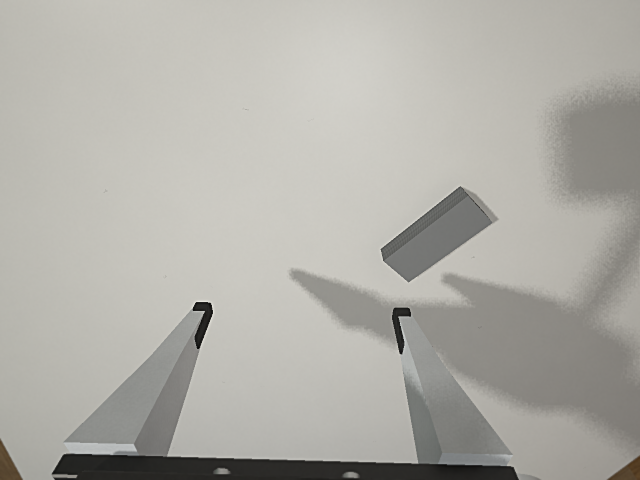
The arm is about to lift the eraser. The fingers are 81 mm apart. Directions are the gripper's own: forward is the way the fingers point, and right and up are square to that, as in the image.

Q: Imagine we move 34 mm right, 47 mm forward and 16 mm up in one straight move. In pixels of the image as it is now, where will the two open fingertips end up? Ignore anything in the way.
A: [296, 226] and [446, 230]

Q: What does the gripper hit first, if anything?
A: The eraser

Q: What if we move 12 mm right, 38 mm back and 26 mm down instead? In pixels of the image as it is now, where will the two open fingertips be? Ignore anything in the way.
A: [225, 424] and [428, 429]

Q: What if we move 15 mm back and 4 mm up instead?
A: [200, 325] and [399, 331]

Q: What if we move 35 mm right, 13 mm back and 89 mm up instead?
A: [280, 110] and [565, 118]

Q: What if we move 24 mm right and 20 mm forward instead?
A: [270, 280] and [433, 285]

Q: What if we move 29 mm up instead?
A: [202, 254] and [401, 259]

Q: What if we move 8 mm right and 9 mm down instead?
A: [231, 322] and [406, 327]

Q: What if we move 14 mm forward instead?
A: [220, 286] and [387, 291]
